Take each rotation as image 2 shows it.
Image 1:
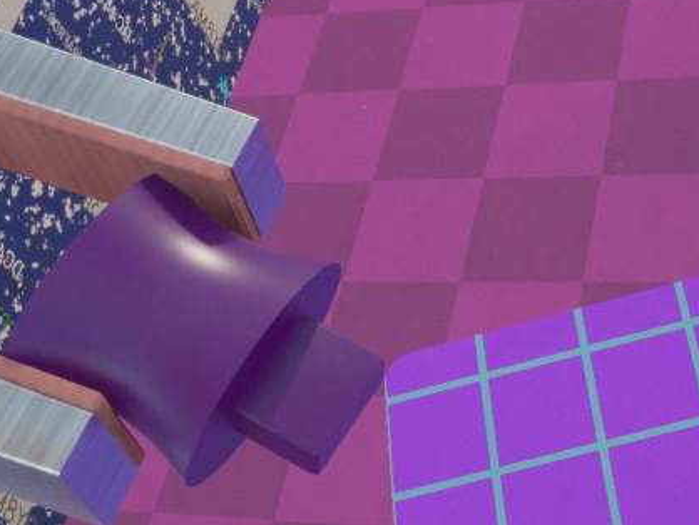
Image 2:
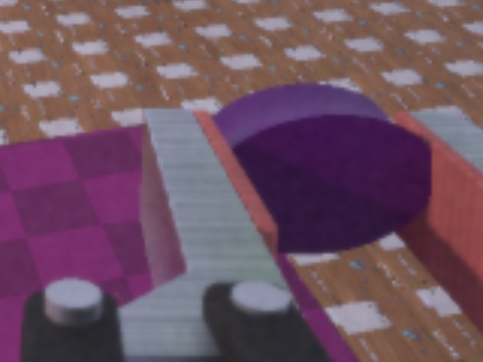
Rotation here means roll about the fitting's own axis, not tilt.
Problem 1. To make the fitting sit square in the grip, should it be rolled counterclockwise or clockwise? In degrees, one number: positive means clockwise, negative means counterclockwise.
12
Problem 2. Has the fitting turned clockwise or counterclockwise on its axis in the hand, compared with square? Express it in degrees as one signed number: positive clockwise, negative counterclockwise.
-12
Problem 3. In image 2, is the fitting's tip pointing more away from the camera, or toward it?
away
